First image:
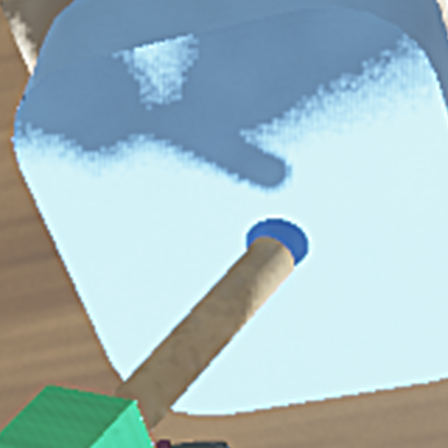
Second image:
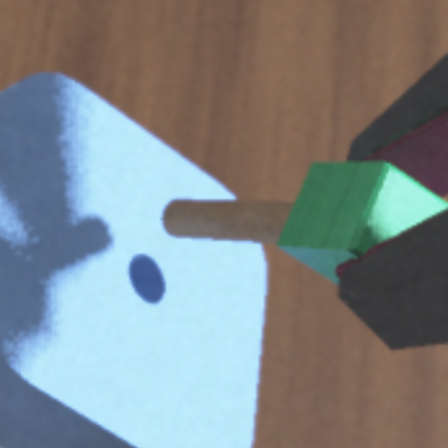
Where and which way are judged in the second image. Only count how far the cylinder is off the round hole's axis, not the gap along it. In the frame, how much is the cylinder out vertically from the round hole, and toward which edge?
5.6 mm, toward the top edge
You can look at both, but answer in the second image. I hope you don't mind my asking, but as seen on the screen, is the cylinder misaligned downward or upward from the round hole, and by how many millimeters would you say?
Upward, 5.6 mm
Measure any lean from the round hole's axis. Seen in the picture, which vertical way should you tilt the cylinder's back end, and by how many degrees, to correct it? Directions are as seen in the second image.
Up, 15°
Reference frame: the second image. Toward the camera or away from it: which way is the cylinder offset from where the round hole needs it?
Toward
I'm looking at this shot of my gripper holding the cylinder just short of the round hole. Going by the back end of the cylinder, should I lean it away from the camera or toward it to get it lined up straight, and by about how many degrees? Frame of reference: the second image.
Away from the camera, 22°
